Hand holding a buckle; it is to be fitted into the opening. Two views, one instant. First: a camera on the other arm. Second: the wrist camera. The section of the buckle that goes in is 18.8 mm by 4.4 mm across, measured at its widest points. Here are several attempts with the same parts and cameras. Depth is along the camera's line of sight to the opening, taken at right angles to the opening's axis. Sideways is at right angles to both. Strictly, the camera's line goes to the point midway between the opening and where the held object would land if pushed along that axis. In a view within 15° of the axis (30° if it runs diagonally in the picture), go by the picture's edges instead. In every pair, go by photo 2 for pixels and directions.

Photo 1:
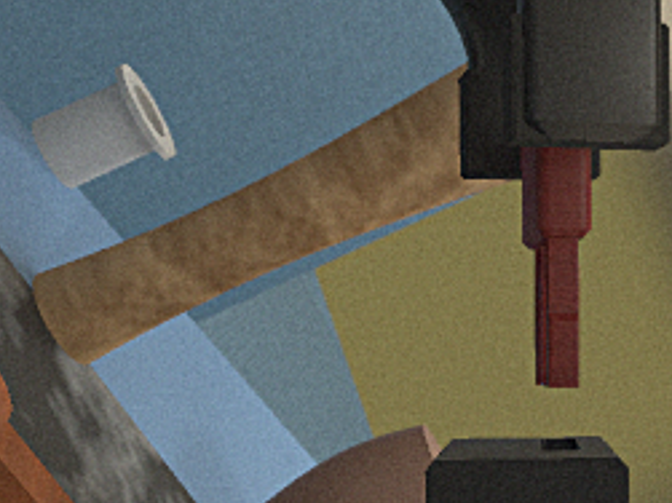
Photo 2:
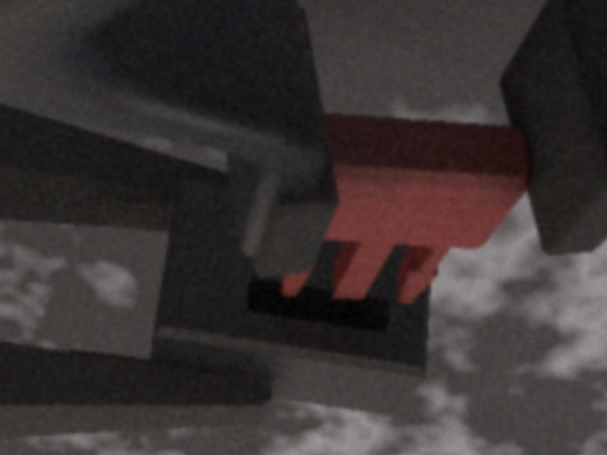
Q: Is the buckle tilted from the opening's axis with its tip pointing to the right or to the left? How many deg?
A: 0°
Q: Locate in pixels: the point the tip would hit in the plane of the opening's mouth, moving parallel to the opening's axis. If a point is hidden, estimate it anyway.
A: (335, 305)

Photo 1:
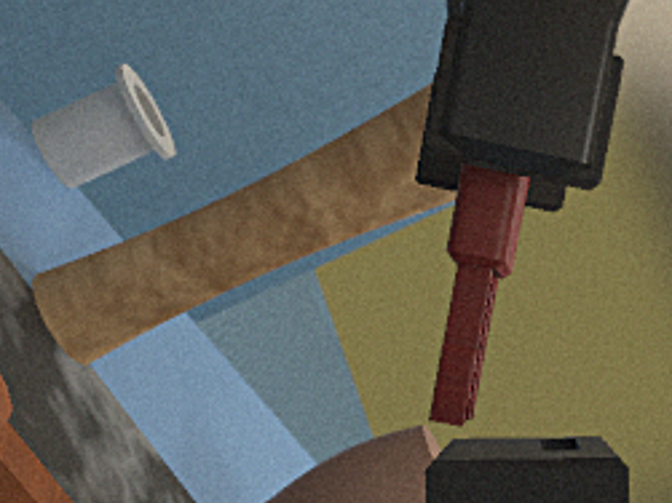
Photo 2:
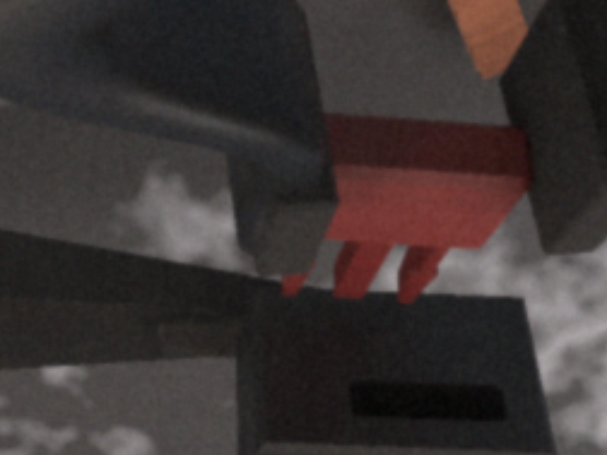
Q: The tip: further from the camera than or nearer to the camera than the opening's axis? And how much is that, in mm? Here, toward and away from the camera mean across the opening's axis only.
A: 8.8 mm further
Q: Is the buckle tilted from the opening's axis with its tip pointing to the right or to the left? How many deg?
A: 5° left
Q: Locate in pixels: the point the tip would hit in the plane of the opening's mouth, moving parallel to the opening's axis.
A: (340, 300)

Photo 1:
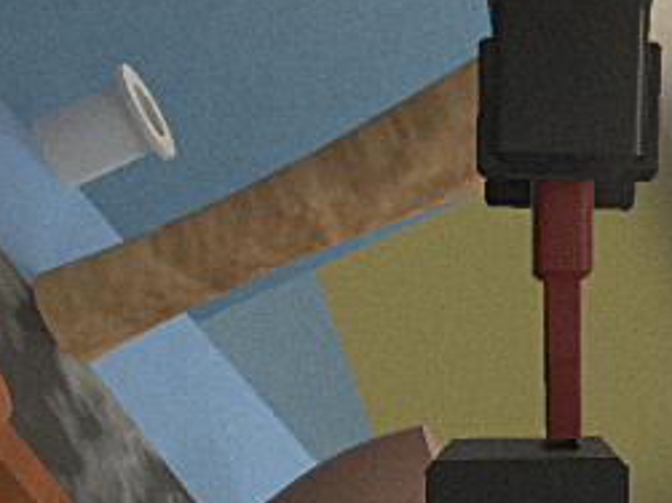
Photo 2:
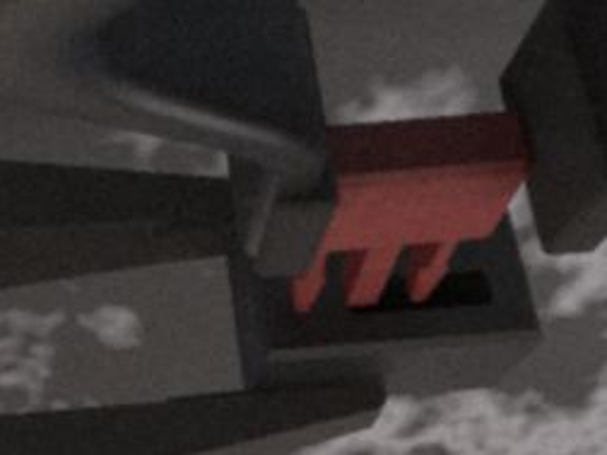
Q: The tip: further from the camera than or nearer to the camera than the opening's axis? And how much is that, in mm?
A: 5.3 mm nearer
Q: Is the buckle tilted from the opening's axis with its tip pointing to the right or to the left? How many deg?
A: 2° right
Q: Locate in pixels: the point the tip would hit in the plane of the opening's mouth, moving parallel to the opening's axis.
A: (353, 297)
